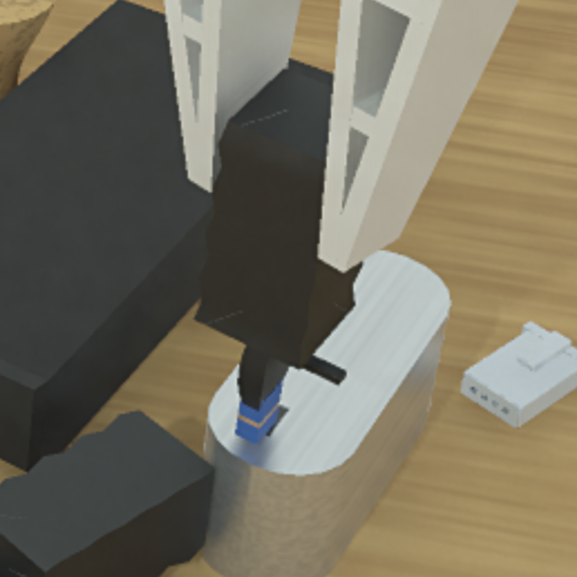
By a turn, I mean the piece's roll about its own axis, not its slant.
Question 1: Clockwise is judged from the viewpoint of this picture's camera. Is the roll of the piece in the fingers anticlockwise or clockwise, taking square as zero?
anticlockwise
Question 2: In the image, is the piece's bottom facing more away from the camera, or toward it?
away
